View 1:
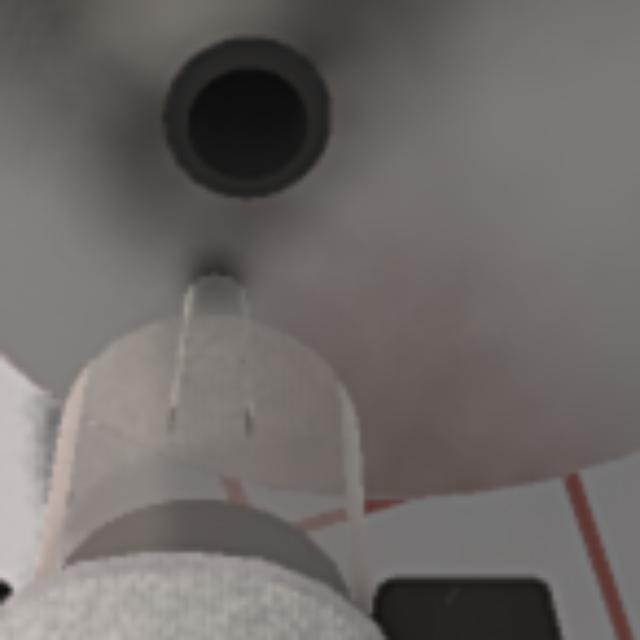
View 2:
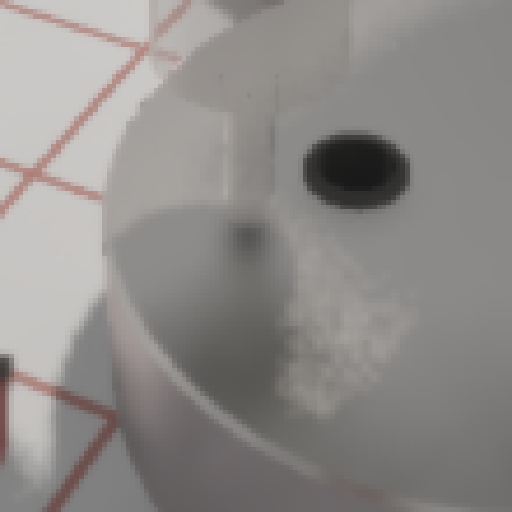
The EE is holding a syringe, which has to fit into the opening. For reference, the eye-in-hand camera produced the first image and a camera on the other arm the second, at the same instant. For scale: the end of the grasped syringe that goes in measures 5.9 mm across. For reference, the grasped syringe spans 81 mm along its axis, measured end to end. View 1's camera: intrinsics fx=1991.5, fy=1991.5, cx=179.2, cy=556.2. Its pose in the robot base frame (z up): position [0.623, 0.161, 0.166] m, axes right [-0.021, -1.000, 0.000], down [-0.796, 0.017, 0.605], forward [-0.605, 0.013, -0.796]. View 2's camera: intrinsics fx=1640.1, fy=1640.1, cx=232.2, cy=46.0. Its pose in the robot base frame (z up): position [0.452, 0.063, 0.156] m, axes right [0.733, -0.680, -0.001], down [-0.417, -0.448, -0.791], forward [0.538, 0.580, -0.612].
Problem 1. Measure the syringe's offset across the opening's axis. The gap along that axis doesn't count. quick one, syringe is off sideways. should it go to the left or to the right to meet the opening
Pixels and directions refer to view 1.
to the right

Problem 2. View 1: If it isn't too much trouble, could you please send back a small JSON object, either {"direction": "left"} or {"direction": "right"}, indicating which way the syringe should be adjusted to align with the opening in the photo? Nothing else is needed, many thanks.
{"direction": "right"}

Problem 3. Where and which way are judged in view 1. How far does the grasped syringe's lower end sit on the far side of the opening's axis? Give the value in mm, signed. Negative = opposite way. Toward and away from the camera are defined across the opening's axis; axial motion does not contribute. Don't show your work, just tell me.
15

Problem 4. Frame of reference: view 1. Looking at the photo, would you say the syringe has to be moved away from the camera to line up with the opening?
No

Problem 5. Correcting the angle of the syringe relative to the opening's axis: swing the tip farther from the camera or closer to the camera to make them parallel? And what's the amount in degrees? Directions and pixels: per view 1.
Closer, 2°

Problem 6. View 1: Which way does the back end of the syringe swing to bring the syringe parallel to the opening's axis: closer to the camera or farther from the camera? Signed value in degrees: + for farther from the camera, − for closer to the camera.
2

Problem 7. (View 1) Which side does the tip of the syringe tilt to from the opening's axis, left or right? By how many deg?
Right, 2°

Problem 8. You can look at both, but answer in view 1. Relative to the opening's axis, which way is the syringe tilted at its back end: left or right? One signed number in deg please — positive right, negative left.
-2
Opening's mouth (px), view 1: (247, 124)
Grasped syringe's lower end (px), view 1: (216, 301)
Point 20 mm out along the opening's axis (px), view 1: (256, 255)
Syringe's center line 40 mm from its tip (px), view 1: (201, 604)
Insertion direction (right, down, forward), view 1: [0.00, -0.61, 0.80]
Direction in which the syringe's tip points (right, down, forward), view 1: [0.04, -0.57, 0.82]
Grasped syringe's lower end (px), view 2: (248, 212)
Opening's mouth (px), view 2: (356, 164)
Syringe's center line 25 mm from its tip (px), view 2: (250, 26)
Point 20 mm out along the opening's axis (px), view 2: (364, 27)
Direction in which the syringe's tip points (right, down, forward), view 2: [0.00, 0.82, 0.57]
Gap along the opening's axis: 0 mm
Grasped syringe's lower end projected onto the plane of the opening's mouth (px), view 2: (248, 214)
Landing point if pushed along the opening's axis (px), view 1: (216, 299)

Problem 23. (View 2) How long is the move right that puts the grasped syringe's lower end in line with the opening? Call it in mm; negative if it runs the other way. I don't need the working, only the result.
12

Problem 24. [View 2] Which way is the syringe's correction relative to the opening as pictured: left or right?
Right
